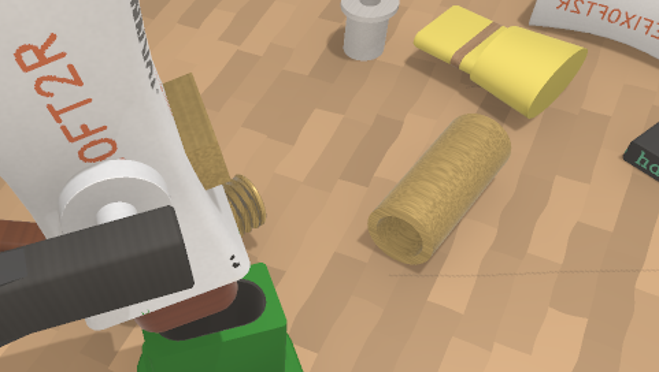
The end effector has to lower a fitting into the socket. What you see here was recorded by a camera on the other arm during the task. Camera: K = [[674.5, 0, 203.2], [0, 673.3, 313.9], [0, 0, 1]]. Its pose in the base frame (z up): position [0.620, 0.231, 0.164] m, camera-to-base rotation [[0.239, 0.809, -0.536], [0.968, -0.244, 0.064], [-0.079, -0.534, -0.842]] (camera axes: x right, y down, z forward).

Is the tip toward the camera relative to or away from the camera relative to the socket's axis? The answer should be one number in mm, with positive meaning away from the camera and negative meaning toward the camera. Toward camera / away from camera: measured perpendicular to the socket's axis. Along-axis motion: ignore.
-0.6
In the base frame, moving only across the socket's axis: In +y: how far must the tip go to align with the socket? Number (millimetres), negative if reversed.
4.4
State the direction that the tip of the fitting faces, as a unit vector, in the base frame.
[0.01, 0.19, -0.98]
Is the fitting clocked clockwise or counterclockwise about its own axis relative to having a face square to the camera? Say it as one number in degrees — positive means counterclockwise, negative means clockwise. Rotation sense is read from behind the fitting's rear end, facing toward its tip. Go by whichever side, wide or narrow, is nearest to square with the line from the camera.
-11
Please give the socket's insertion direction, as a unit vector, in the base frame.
[0.00, 0.00, -1.00]
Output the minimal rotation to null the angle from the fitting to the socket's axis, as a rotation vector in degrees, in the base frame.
[-11, 1, 0]
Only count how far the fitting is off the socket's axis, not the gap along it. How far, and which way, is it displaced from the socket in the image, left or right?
4.4 mm left
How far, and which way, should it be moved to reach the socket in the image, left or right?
4.4 mm right
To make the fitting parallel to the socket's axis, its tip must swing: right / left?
left
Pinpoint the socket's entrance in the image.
(209, 308)
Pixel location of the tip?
(187, 303)
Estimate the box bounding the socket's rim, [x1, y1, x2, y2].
[154, 280, 263, 338]
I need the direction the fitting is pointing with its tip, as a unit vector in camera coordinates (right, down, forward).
[0.26, 0.49, 0.83]
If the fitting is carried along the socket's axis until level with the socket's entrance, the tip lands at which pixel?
(189, 314)
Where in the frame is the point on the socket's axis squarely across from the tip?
(207, 297)
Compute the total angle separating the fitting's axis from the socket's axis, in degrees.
11°
